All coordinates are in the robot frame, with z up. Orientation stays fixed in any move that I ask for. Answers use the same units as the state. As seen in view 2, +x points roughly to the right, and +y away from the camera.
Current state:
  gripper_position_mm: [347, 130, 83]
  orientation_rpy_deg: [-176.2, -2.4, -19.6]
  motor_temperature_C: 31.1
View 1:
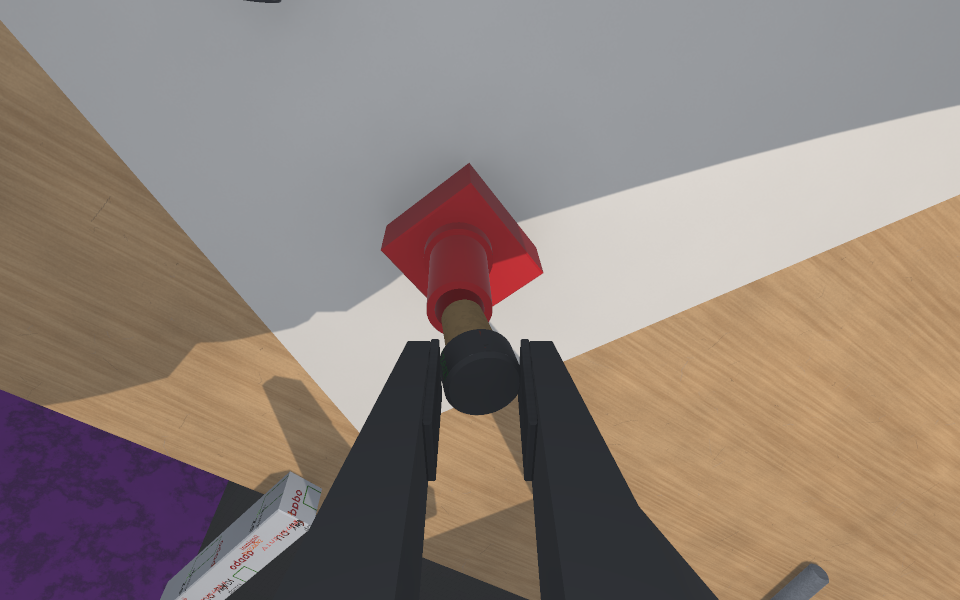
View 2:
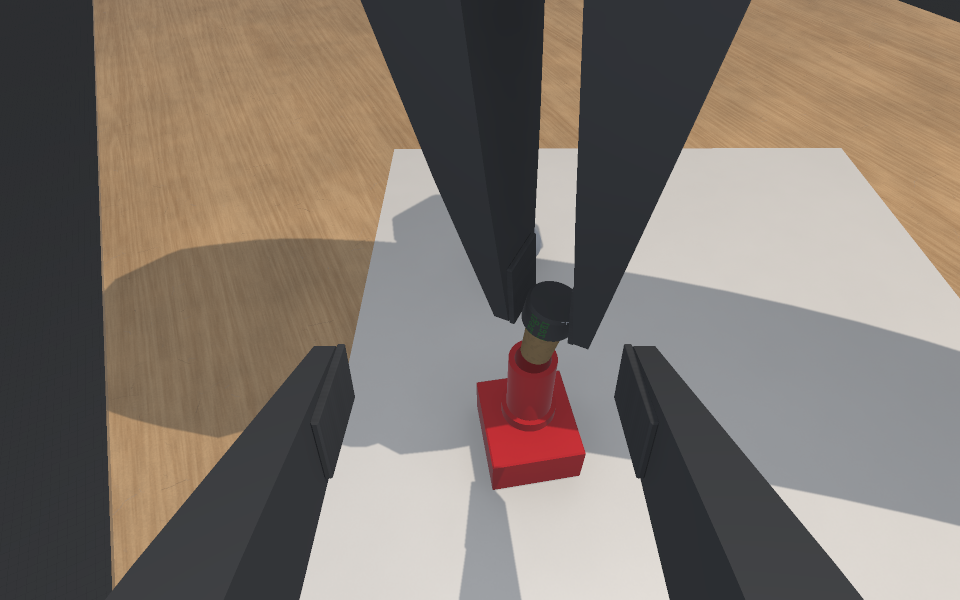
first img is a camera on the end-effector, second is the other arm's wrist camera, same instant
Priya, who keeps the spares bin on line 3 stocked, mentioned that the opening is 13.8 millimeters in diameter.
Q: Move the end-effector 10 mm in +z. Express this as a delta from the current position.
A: [0, 0, 10]
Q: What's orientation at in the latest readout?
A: [-176.2, -2.4, -19.6]
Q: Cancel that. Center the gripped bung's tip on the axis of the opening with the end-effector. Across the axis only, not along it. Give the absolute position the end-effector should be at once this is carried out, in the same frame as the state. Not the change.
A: [346, 130, 83]
